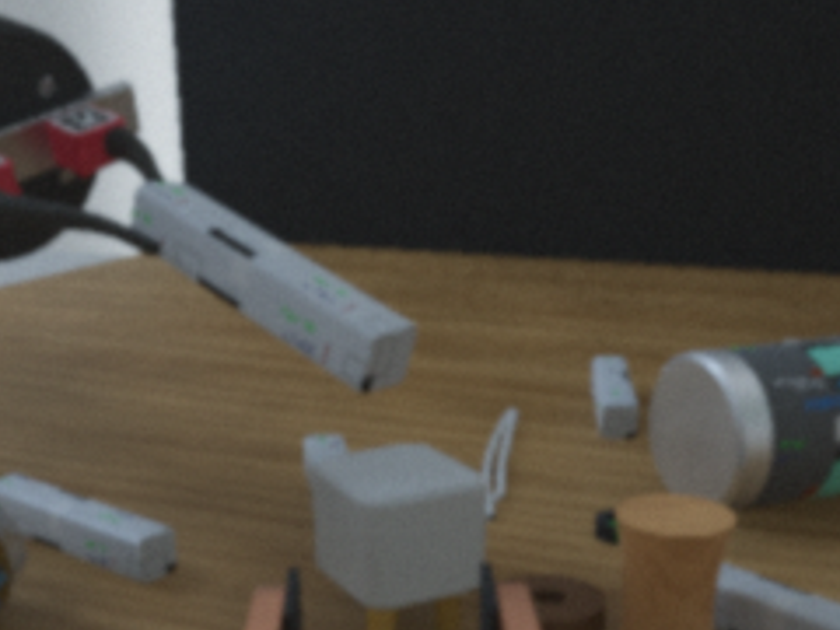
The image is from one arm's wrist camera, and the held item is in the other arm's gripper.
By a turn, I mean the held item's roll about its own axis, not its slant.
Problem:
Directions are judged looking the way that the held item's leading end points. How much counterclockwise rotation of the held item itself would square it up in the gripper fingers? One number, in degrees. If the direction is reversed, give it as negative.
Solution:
-16
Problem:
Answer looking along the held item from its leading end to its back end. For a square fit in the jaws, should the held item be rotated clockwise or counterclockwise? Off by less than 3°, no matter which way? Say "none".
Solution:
Counterclockwise
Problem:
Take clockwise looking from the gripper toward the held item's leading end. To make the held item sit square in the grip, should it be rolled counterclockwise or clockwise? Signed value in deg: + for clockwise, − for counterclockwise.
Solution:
16
